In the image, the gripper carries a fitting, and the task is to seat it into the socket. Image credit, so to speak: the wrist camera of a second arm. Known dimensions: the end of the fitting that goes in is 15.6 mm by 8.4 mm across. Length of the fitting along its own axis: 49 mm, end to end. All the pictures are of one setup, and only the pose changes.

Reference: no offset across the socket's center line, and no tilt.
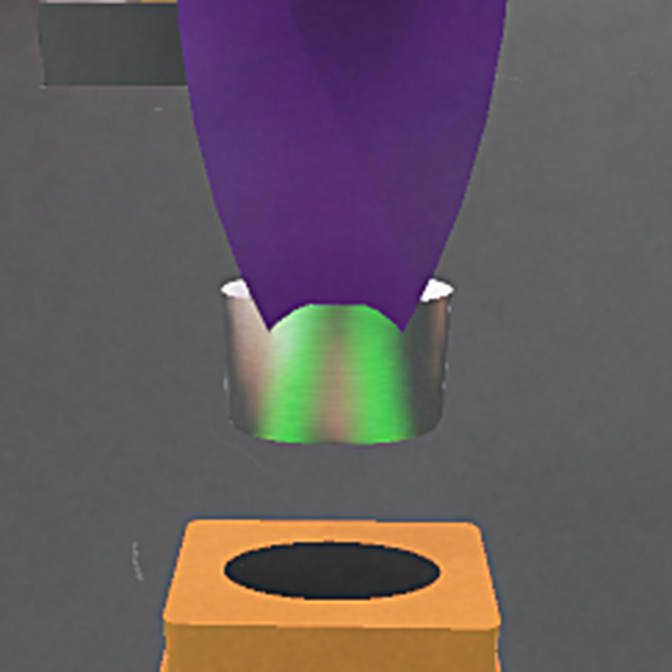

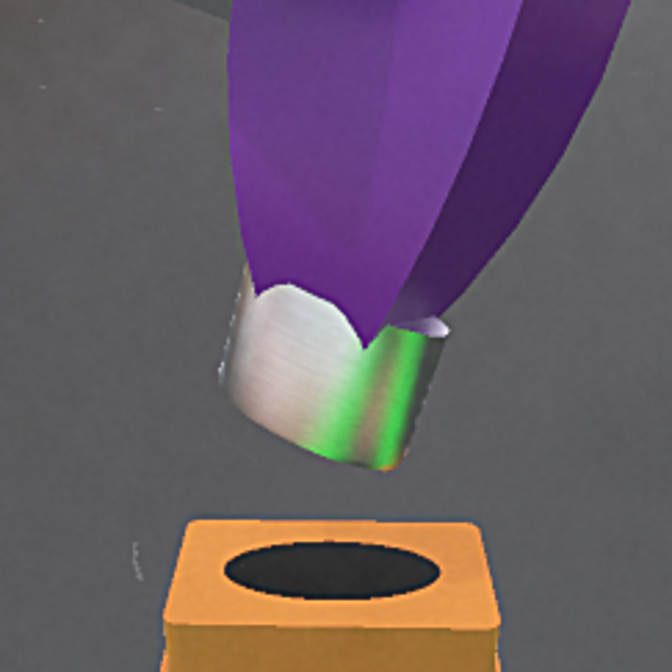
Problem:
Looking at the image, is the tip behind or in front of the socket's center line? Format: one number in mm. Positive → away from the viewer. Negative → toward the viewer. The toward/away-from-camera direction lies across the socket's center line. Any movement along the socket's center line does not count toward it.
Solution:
-2.3

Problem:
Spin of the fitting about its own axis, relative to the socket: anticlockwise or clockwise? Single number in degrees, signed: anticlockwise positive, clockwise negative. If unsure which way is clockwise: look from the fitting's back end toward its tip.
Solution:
-34

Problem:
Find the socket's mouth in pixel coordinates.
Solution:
[331, 569]

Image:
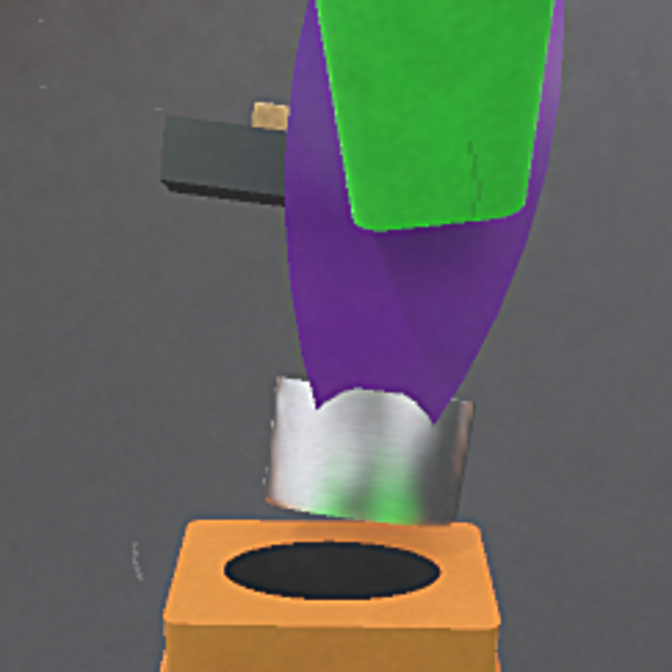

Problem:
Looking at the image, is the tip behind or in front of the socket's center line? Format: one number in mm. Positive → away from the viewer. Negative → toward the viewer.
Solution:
3.8

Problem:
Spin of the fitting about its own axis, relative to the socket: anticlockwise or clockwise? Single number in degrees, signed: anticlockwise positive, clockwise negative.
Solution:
0

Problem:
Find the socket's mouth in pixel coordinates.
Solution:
[331, 569]
